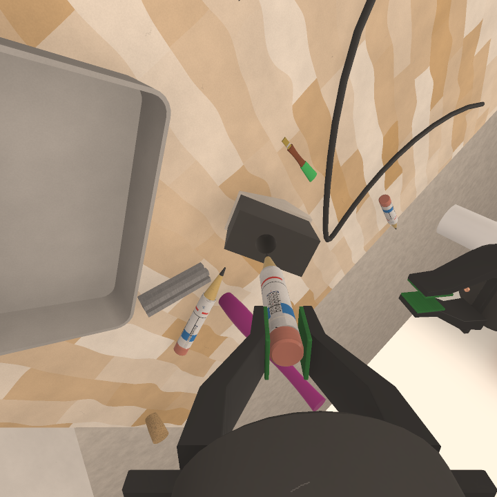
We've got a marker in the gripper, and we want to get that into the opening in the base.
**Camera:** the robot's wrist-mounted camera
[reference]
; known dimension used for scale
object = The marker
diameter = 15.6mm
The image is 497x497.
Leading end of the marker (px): (266,254)
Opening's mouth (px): (265,244)
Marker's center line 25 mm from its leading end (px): (269,268)
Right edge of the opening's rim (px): (276,242)
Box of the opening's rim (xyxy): [255, 234, 276, 253]
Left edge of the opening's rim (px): (255,245)
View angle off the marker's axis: 24°
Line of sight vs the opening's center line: 22°
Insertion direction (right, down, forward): [-0.01, -0.40, 0.92]
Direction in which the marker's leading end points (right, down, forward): [-0.03, -0.39, 0.92]
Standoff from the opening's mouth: 9.7 mm
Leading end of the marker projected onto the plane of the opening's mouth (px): (266,249)
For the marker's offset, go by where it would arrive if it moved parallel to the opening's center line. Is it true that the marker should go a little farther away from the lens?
No
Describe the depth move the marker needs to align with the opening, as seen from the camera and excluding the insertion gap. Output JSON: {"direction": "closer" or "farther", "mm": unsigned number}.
{"direction": "closer", "mm": 4.5}
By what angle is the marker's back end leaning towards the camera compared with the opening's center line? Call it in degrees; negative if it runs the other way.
0
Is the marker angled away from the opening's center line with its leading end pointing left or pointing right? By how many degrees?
1° left
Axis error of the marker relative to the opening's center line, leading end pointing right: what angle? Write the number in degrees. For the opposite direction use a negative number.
-1
